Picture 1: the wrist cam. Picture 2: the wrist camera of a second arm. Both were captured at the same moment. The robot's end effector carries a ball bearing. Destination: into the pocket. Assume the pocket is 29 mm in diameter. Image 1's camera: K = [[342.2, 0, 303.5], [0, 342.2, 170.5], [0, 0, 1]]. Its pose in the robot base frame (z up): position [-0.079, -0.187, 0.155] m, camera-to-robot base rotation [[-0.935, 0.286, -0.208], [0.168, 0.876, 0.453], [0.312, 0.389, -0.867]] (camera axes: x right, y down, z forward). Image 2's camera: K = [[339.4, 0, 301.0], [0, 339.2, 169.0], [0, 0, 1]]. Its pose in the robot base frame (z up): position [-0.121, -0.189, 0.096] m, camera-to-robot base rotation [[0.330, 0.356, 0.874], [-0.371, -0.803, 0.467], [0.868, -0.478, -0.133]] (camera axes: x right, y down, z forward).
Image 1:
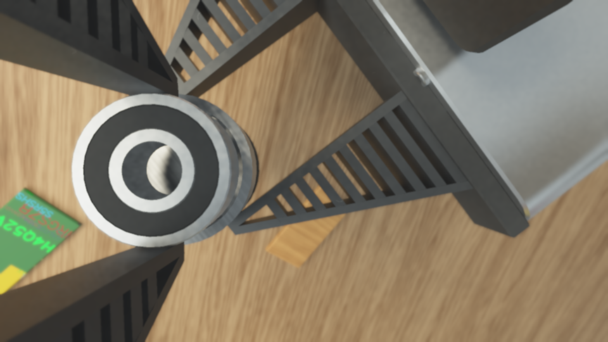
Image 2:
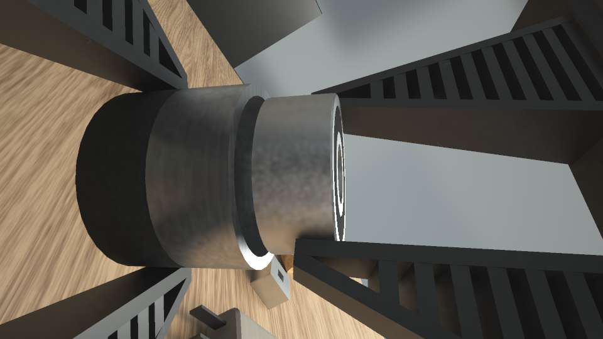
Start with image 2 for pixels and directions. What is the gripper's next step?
It's lined up and straight, so push it straight in.
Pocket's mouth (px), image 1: [176, 169]
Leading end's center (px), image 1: [172, 169]
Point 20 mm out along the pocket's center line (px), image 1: [137, 171]
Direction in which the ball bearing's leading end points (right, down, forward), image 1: [-0.06, -0.01, 1.00]
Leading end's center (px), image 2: [276, 175]
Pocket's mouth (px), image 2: [264, 175]
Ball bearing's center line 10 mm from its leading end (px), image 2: [331, 174]
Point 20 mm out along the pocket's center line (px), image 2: [375, 173]
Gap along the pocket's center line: 2.4 mm
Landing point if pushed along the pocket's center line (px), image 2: [264, 175]
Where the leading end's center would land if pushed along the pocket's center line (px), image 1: [176, 169]
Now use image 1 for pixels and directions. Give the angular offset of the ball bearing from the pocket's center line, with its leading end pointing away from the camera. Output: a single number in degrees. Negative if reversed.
0
